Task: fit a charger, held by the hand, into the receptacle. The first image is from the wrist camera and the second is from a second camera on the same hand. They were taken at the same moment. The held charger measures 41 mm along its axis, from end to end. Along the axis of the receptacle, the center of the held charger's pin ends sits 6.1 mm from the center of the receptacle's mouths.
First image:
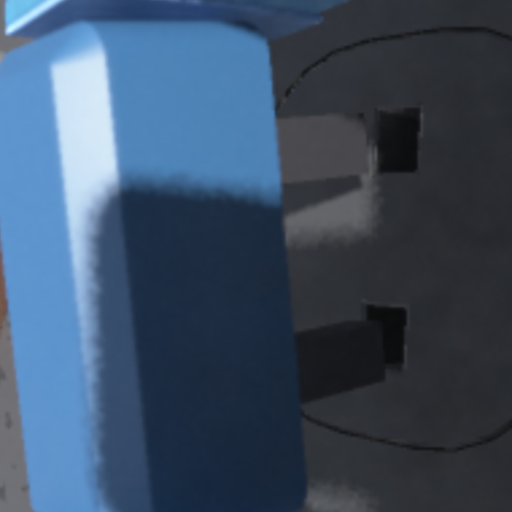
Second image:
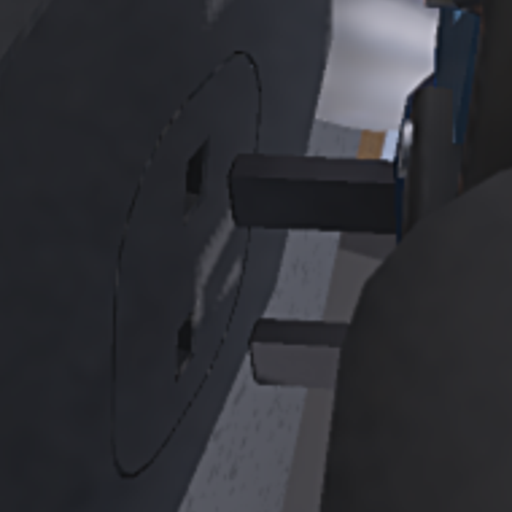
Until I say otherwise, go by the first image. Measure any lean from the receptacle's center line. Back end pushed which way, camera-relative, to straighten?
Toward the camera.
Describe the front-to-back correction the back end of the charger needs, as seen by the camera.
Leaning toward the camera
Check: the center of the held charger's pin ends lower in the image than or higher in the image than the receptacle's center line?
Lower
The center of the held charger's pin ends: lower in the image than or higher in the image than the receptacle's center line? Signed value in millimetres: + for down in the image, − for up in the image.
1
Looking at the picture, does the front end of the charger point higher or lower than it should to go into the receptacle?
higher
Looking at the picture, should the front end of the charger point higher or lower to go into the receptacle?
lower
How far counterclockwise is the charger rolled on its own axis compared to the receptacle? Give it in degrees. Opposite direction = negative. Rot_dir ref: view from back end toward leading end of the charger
3
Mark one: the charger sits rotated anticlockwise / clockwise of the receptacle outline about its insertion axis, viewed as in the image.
anticlockwise
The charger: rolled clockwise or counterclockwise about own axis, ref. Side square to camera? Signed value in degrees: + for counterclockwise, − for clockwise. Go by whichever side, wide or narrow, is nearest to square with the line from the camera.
-7
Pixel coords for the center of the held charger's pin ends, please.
(362, 247)
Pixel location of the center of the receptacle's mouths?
(389, 239)
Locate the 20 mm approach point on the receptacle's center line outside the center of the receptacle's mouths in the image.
(282, 231)
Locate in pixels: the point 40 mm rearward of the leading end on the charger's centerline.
(45, 304)
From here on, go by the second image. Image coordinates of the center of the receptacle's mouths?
(191, 265)
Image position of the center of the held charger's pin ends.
(243, 274)
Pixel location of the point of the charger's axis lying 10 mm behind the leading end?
(336, 279)
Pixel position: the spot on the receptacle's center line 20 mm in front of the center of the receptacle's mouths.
(368, 316)
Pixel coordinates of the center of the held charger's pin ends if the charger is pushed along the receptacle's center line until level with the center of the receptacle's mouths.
(190, 258)
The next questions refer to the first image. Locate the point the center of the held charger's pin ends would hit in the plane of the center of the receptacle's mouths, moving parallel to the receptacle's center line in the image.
(391, 249)
